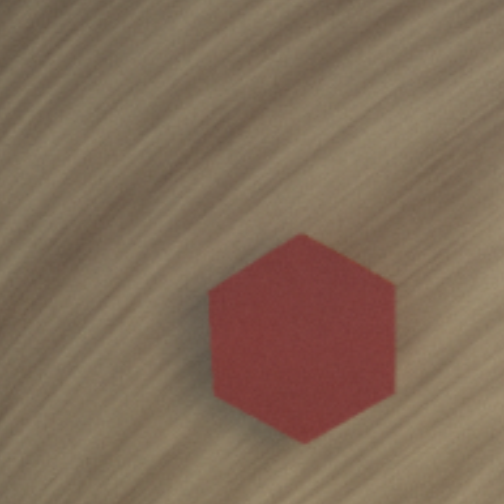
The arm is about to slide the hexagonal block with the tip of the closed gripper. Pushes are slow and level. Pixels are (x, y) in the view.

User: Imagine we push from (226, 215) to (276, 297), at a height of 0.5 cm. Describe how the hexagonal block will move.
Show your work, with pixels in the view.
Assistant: In the view, it goes mostly down.
The center of mass is at (303, 338).
The push's line passes through the center of mass.
Pushing down, through the center of mass, slides it with almost no turn.
Answer: It slides along with almost no turn.
